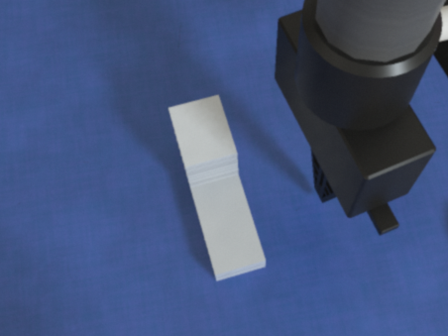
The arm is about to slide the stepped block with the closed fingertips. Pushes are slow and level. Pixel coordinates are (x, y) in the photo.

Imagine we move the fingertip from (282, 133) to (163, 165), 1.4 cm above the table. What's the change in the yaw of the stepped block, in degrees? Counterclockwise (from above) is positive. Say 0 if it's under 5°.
36

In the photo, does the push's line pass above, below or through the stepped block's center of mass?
Above it
